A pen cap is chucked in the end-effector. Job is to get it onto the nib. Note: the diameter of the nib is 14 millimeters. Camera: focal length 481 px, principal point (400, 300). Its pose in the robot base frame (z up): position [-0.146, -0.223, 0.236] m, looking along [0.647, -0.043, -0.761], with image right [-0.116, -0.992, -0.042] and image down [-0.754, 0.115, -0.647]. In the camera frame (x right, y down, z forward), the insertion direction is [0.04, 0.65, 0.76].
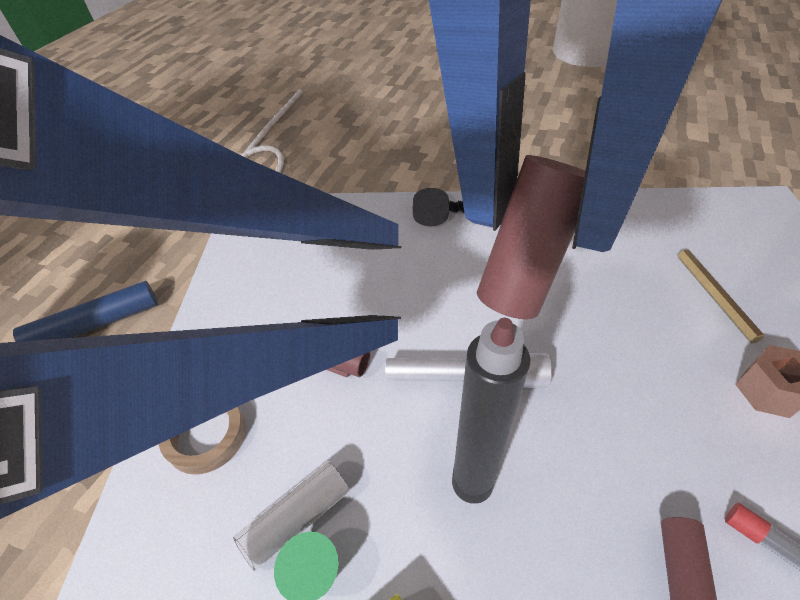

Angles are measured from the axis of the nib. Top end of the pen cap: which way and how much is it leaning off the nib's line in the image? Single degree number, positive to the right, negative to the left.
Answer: 9°
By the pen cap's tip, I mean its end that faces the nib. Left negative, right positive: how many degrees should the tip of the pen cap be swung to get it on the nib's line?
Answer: 9°
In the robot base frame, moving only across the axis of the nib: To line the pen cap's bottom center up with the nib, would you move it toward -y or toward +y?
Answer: -y
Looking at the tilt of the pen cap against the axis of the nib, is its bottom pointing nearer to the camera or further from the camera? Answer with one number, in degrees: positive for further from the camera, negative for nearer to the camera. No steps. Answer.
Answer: -26
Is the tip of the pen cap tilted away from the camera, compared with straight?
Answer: No
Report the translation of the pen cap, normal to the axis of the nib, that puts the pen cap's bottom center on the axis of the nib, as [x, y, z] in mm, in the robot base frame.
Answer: [4.8, -2.6, 0.0]
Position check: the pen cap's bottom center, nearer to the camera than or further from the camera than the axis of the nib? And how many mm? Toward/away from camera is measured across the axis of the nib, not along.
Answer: nearer, 5 mm
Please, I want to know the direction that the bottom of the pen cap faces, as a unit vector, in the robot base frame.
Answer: [-0.34, 0.32, -0.88]
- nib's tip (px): (505, 323)
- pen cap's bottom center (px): (507, 302)
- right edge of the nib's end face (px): (512, 324)
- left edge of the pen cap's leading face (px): (476, 291)
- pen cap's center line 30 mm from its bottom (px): (552, 188)
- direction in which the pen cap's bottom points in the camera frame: [-0.24, 0.86, 0.44]
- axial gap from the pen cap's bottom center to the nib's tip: 15 mm
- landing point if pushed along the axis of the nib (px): (500, 338)
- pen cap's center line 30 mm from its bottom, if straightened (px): (526, 208)
